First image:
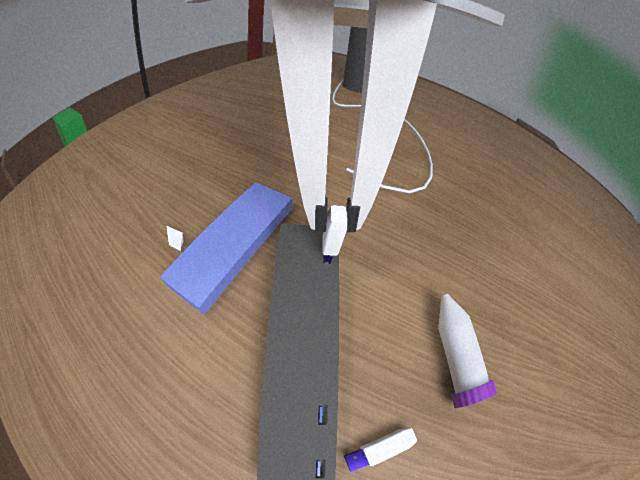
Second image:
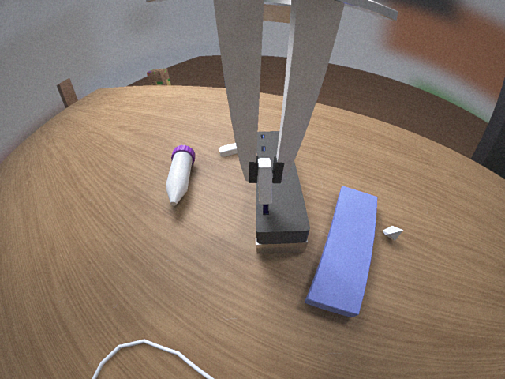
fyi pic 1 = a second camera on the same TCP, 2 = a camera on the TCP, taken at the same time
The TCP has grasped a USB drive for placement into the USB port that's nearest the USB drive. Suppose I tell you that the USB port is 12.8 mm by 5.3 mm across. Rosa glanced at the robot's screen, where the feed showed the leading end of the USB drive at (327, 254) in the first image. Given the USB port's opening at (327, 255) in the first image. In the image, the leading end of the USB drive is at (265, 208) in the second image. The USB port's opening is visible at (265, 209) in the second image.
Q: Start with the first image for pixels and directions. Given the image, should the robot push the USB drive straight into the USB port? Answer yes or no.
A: No. Roll the USB drive 2° clockwise, as seen from its back end. Then slide it straight in.
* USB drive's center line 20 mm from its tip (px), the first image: (331, 239)
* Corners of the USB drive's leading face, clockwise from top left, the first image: (324, 247), (330, 247), (331, 262), (324, 262)
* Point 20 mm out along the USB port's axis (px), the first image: (331, 240)
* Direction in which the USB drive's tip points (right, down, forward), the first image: [-0.10, 0.55, 0.83]
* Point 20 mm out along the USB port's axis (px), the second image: (265, 192)
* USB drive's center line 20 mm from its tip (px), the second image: (265, 190)
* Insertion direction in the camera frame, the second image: [0.06, 0.78, 0.63]
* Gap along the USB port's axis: 1.1 mm
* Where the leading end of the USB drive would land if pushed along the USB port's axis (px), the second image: (265, 209)
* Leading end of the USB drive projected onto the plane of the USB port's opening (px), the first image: (327, 255)
